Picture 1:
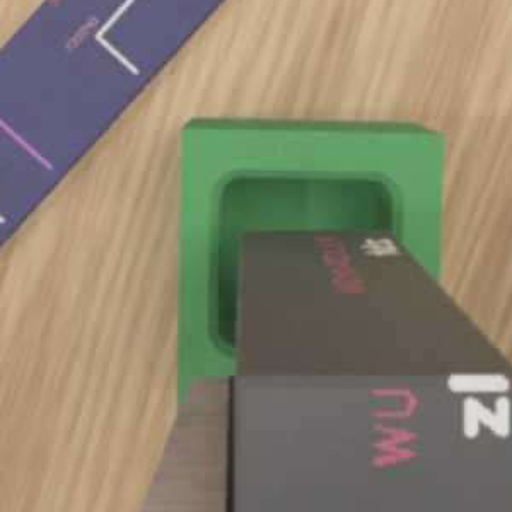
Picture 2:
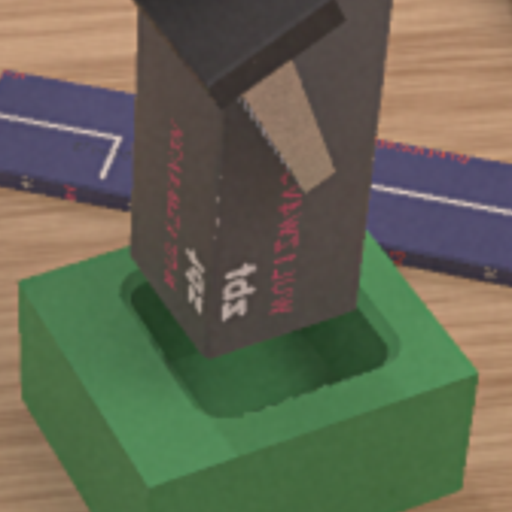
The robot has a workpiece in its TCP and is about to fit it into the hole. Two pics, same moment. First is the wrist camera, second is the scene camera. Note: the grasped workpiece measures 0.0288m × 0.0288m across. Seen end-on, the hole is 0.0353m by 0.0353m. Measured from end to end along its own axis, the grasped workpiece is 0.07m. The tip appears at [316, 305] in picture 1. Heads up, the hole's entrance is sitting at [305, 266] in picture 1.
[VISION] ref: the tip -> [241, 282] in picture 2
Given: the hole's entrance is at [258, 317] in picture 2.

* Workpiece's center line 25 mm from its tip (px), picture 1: [331, 354]
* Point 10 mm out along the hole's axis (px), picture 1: [309, 280]
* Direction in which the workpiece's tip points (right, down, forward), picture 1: [0.00, -0.04, 1.00]
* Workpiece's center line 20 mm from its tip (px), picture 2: [248, 194]
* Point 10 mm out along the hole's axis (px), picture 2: [261, 275]
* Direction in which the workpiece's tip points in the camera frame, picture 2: [0.00, 0.72, 0.69]
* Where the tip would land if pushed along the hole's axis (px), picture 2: [239, 329]
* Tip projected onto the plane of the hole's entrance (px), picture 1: [311, 287]

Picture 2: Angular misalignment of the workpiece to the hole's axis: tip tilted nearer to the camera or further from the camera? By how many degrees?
0°

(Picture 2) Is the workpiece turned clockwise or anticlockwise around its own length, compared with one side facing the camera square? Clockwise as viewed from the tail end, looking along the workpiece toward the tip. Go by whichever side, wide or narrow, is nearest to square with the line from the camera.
Anticlockwise

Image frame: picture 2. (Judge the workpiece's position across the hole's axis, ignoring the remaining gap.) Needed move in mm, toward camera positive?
-3 mm

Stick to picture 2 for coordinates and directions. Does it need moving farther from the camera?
Yes.
